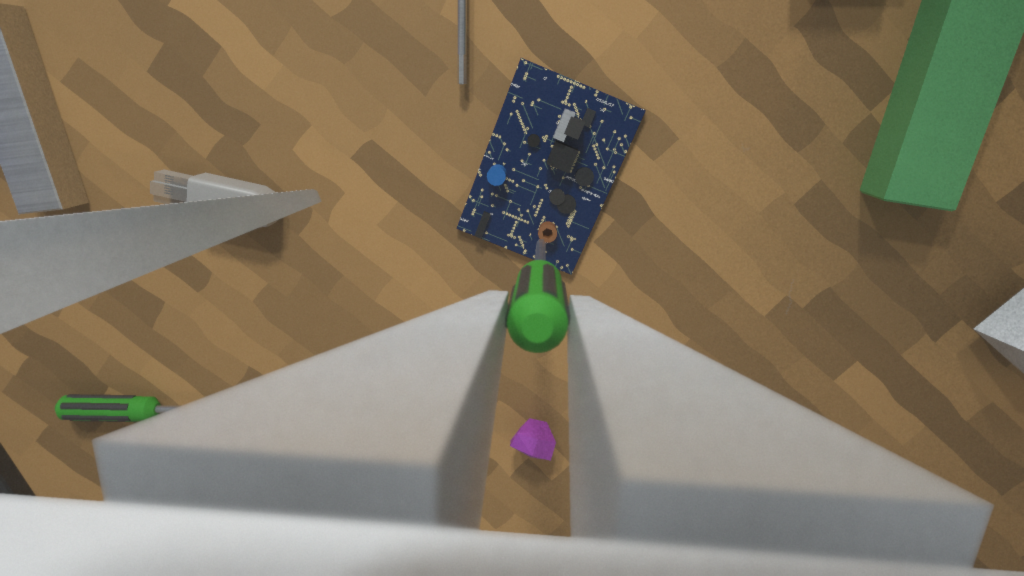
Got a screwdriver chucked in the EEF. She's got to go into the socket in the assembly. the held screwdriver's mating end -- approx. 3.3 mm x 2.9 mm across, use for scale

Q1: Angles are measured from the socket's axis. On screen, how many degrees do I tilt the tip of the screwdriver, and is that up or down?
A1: 7°, up

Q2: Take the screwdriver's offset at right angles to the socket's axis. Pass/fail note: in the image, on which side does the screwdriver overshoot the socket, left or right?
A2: Left

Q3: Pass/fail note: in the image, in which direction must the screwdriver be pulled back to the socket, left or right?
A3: Right
